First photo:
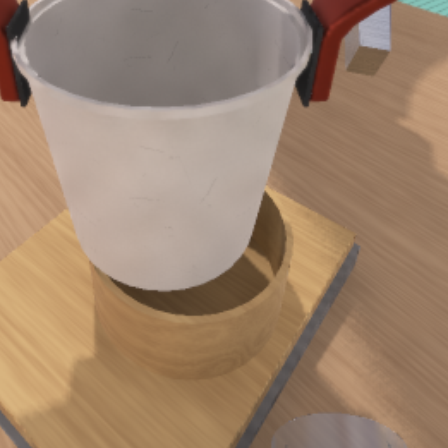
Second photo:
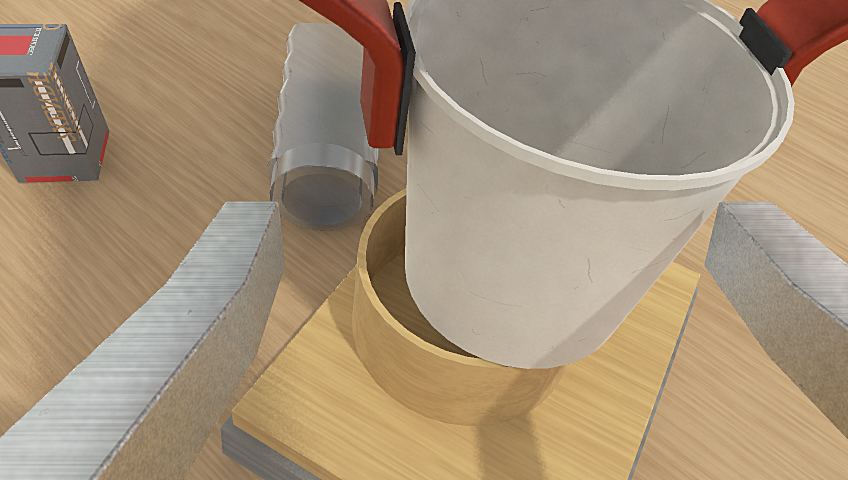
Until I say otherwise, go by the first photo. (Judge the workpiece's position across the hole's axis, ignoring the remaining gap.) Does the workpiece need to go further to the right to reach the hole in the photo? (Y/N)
Y
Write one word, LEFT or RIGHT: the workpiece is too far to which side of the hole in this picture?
LEFT
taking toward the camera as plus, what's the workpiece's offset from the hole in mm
-4.6 mm
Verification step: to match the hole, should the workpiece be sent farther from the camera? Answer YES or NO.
NO
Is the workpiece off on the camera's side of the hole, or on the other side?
the other side
